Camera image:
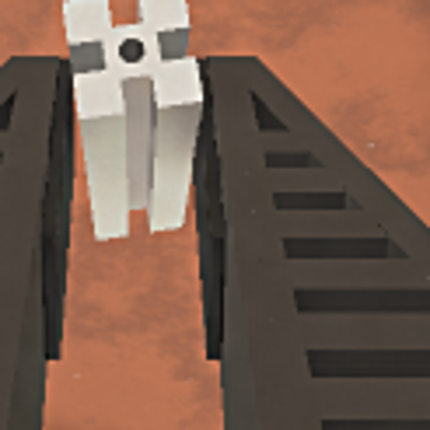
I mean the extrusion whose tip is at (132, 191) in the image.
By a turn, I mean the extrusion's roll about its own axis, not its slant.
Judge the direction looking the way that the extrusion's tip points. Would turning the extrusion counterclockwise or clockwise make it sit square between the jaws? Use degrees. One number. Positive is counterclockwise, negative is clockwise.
-8.8
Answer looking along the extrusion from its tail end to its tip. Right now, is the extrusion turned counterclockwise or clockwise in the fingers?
counterclockwise
